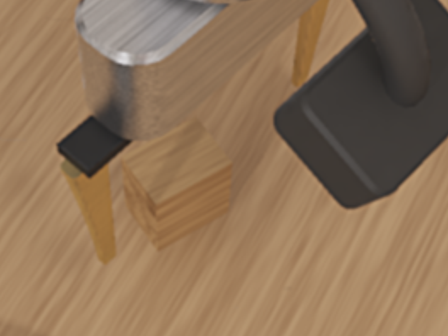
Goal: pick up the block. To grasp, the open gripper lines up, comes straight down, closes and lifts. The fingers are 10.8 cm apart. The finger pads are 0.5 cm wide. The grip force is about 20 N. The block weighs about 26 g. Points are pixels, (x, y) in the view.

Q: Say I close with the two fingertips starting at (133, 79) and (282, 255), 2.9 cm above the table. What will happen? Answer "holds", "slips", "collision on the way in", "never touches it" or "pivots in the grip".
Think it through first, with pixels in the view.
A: Way in: clear.
The fingers overlap it by 1.3 cm from their tips.
Width at the pads: 2.6 cm
Once gripped, the pads press on it head-on.
Weight: about 26 g
Center of mass: (176, 185), 1.3 cm horizontally from the middle of where it's gripped
The pads can hold that.
Answer: holds
